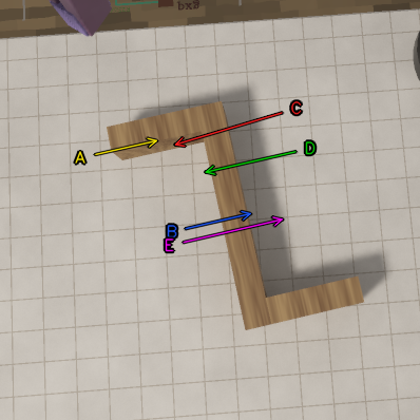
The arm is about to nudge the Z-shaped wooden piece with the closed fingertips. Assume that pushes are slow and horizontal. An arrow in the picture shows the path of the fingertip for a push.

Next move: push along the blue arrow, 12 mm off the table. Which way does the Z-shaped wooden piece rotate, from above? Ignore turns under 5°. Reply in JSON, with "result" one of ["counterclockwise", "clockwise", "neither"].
{"result": "neither"}
